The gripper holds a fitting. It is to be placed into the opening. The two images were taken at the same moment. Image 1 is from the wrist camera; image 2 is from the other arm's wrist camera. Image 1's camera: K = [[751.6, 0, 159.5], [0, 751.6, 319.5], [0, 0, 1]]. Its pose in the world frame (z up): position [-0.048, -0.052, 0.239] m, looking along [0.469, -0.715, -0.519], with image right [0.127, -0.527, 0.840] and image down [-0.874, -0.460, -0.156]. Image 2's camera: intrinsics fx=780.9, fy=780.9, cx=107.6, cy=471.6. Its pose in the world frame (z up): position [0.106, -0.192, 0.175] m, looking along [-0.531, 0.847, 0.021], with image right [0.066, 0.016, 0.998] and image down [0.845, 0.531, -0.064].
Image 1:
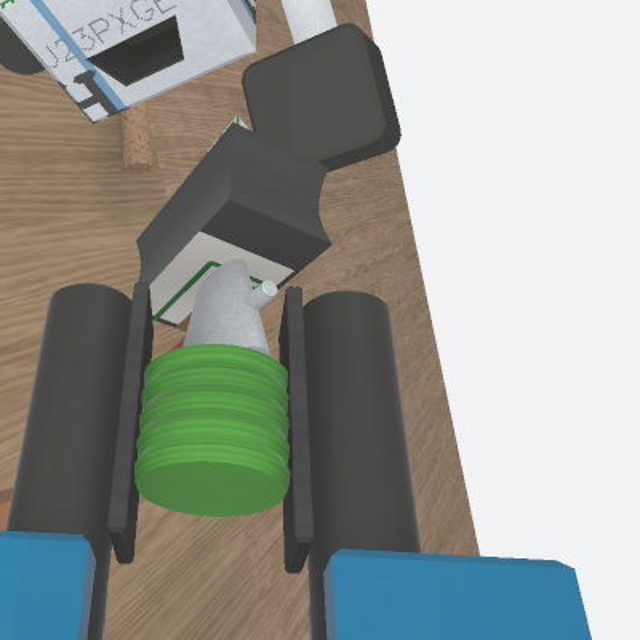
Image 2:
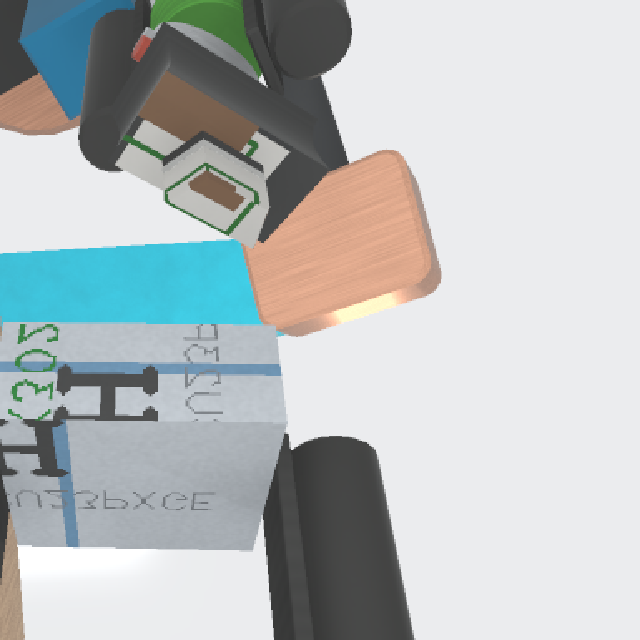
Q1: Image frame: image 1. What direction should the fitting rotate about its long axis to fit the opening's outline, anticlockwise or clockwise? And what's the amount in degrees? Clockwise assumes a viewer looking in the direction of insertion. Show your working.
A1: Across its tip, its midline runs from (210, 147) to (244, 163)
Matched to the opening, that would run from (218, 142) to (236, 168)
So it's rolled about 31° anticlockwise
Final answer: 31° clockwise
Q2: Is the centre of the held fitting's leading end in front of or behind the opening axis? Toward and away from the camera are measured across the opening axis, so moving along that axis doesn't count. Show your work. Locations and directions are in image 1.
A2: Image 1: tip at (227, 155), opening at (142, 56)
Image 2: tip at (224, 211), opening at (140, 365)
Let g be the gap along the axis, d the offset away from image 1's camera, and s the offset to the right in image 1
s ≈ 14.0 mm
In image 1 it looks 11.8 mm out along the axis: 0.61 g + 0.79 d - 0.07 s = 11.8
In image 2 it looks 10.6 mm across the axis (right is positive): -0.54 d + 0.84 s = 10.6
Solving: g = 18.2 mm, d = 2.1 mm
Final answer: Behind
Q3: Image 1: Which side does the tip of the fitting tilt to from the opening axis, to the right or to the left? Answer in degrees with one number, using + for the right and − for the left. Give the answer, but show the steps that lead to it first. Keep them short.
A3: Tip at (227, 155)
50 mm back along its center line: (210, 483)
If it were straight, that would be at (219, 484)
The difference has a component of 9.4 px to the left
At about 9.23 px/mm, that's 9.4 / 9.23 = 1.0 mm
Its tail end leans asin(1.0 / 50) = 1° that way, so its tip points to the right
Final answer: +1
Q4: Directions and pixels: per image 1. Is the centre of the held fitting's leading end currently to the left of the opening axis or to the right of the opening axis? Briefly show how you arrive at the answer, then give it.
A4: Tip at (227, 155), opening at (142, 56)
Gap along the axis ≈ 18.3 mm
Pushed straight in, it lands at (229, 73)
Its miss has a component of 88.7 px to the right
Scale that way ≈ 6.36 px/mm
Offset = 88.7 / 6.36 = 13.9 mm
Final answer: Right
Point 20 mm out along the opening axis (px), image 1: (130, 146)
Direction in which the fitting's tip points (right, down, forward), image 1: [0.09, -0.83, 0.55]
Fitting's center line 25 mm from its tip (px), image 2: (212, 105)
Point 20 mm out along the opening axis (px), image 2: (141, 259)
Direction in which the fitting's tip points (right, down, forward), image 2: [-0.02, 0.82, -0.58]
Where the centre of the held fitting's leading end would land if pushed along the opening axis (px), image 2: (232, 311)
